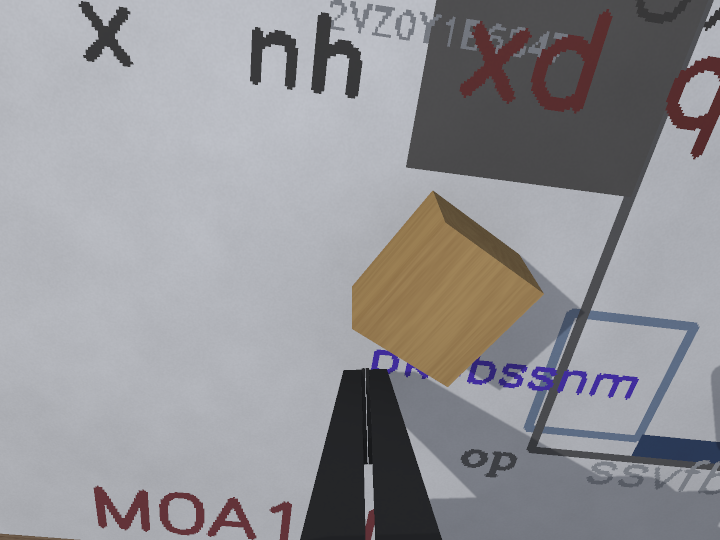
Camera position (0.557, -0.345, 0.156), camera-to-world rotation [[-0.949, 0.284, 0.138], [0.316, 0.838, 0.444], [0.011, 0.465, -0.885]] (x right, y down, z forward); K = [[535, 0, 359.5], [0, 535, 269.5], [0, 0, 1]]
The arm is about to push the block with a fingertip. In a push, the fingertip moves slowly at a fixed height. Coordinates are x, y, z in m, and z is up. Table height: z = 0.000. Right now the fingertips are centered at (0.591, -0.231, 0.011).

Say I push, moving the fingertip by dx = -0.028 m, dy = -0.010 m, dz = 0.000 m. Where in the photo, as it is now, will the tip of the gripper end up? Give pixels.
(436, 335)

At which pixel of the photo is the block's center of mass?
(440, 289)

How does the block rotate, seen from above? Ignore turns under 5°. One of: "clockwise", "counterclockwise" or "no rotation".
counterclockwise

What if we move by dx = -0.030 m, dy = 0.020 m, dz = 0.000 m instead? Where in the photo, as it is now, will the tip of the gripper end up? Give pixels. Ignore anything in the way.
(464, 402)

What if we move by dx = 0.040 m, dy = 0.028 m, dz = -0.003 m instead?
(288, 457)
